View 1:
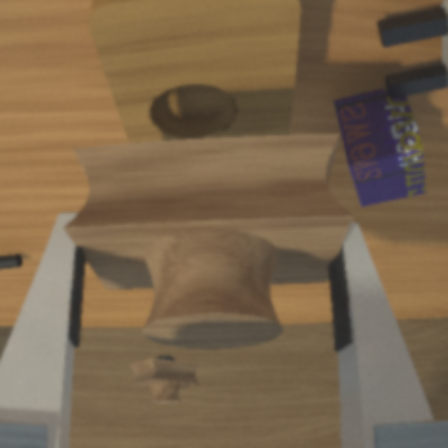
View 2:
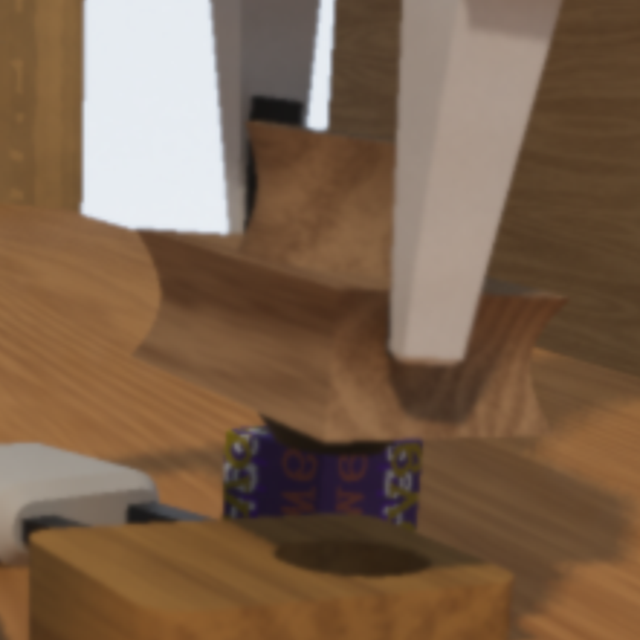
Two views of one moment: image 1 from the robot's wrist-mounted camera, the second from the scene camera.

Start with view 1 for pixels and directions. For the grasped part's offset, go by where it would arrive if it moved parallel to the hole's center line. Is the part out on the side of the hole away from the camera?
No
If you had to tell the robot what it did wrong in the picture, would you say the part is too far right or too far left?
I'd say it's too far right.
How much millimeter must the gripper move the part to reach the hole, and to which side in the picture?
3 mm to the left
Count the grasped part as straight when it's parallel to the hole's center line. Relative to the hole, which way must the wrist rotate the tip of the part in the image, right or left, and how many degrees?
Left, 2 degrees
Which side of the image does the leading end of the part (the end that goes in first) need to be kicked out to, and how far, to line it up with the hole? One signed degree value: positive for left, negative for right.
2°
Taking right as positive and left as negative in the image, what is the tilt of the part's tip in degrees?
2°
